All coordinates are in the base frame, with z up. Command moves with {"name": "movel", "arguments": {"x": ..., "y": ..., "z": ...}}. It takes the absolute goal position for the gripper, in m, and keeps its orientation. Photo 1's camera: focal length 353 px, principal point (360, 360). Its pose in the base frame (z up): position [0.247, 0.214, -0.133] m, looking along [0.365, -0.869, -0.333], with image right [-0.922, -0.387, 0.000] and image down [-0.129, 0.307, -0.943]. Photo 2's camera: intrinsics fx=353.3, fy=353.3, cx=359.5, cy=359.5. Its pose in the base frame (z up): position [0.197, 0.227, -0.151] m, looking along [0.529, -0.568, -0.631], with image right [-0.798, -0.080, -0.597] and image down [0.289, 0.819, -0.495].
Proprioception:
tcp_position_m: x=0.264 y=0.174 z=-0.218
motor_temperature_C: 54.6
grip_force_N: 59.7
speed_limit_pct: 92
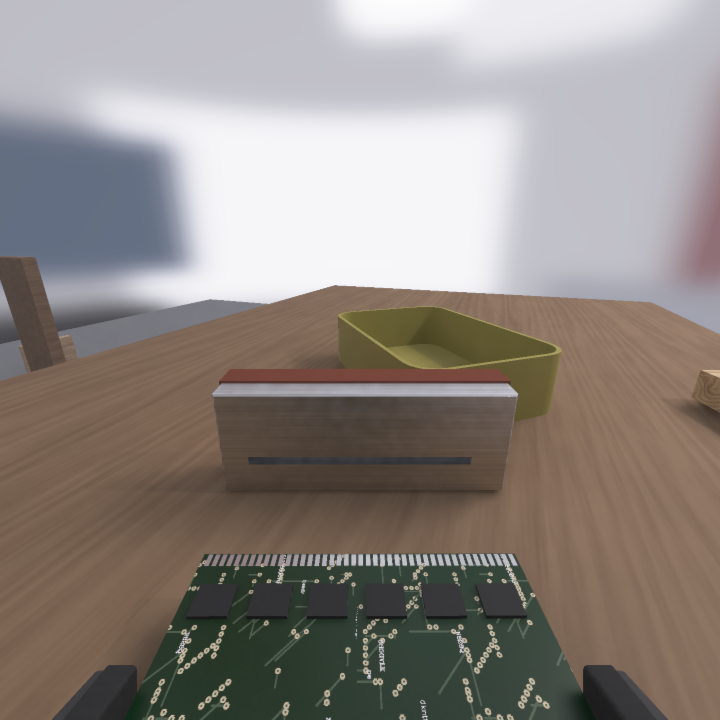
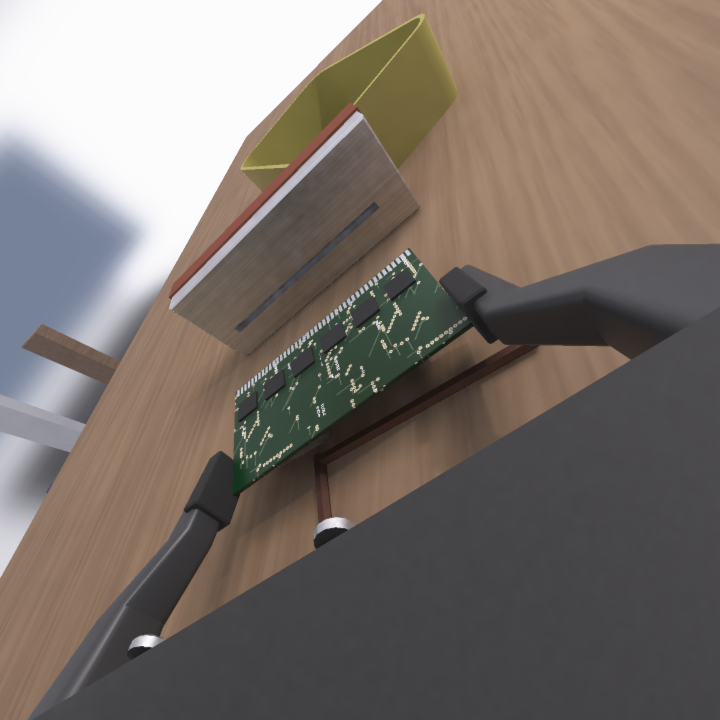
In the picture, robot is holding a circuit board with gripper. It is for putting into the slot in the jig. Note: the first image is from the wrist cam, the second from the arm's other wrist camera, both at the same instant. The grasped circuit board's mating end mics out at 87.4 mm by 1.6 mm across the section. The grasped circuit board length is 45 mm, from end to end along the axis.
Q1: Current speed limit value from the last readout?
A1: 92%

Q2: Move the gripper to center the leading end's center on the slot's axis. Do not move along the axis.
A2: {"name": "movel", "arguments": {"x": 0.264, "y": 0.174, "z": -0.218}}
